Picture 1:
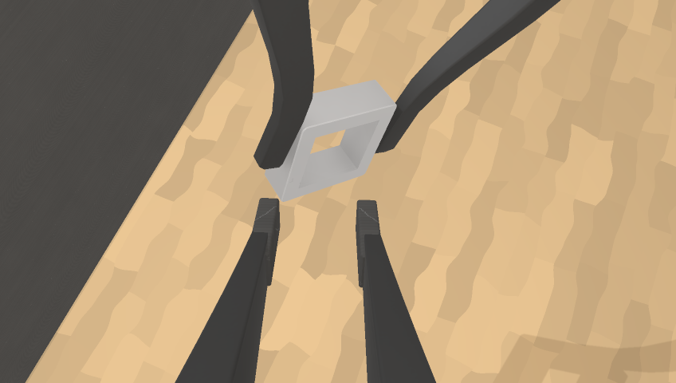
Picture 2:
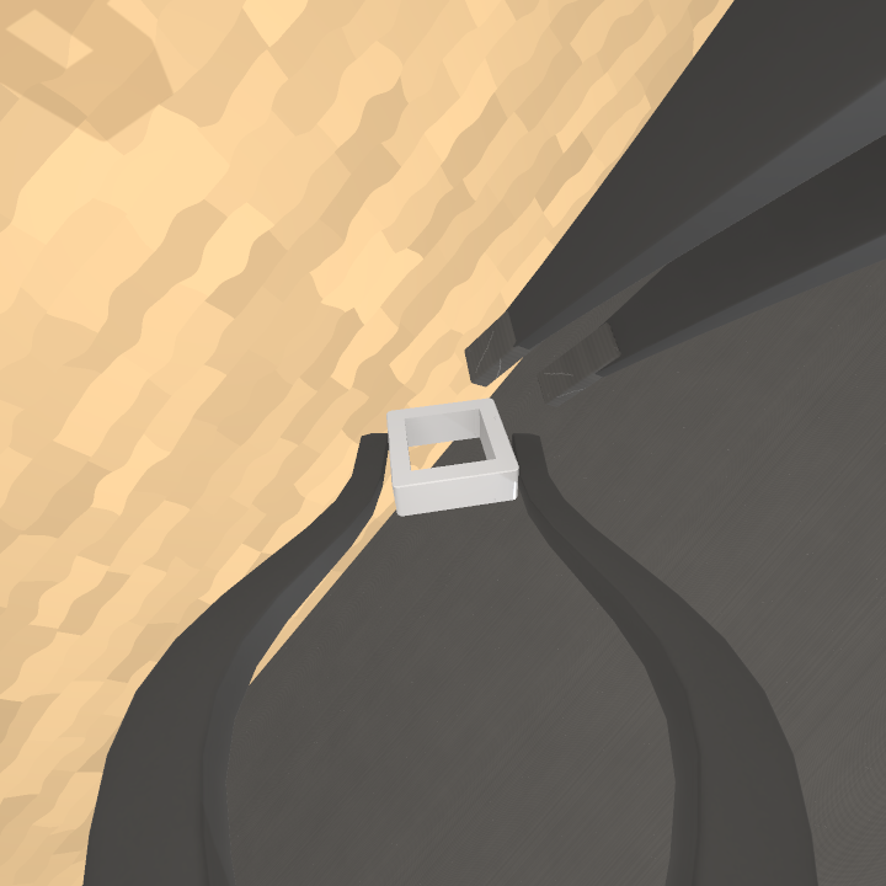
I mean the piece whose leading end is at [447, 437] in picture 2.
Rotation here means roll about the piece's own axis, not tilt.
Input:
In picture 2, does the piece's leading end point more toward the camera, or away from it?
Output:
Toward
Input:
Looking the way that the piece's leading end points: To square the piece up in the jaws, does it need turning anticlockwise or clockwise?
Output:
Anticlockwise
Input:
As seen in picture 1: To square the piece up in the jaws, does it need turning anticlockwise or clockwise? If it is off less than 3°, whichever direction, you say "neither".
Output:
Clockwise
